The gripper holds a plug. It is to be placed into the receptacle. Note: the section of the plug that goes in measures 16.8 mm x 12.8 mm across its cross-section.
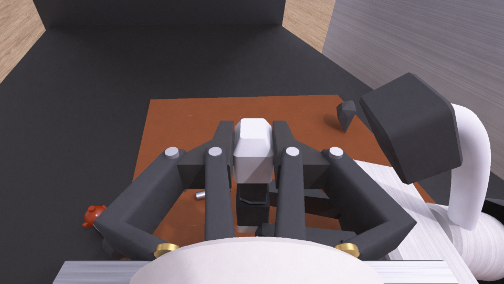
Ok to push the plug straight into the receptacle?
Yes. It's lined up and straight, so slide it straight in.
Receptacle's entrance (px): (252, 190)
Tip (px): (252, 188)
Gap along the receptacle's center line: 1.4 mm
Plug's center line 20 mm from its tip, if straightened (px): (253, 160)
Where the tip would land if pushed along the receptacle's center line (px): (252, 190)
